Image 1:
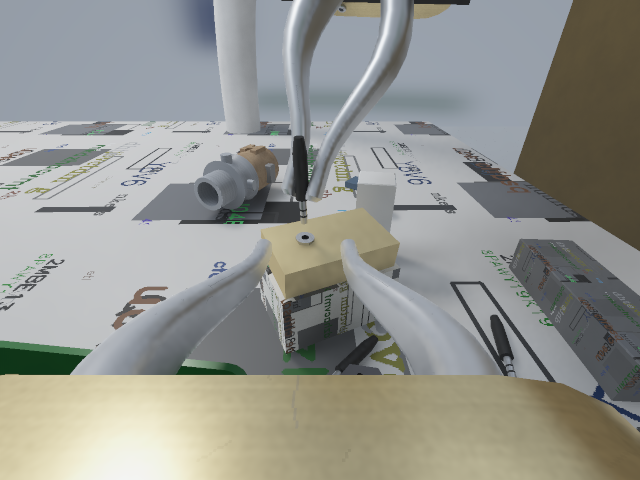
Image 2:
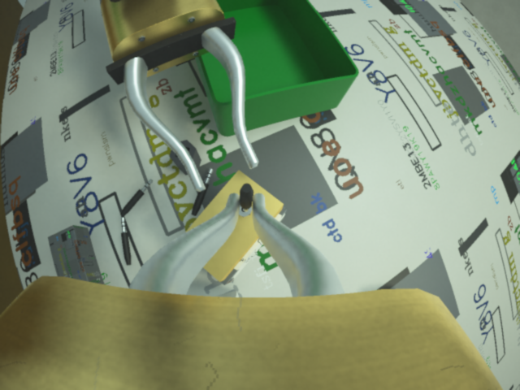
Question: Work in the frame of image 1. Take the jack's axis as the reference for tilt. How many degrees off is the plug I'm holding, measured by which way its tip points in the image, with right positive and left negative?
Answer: 4°
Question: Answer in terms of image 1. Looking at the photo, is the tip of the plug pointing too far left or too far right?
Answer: It's pointing too far right.
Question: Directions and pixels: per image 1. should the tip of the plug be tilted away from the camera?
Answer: yes
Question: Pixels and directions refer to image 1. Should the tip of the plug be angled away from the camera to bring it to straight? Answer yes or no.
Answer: yes
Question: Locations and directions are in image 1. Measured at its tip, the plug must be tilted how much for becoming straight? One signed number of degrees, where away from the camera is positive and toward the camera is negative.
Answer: +2°
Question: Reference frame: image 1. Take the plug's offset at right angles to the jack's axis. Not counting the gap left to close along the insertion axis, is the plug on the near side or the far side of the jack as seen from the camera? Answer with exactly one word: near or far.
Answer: far
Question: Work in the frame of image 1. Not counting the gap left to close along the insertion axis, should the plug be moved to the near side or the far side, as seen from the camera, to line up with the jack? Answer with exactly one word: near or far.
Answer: near
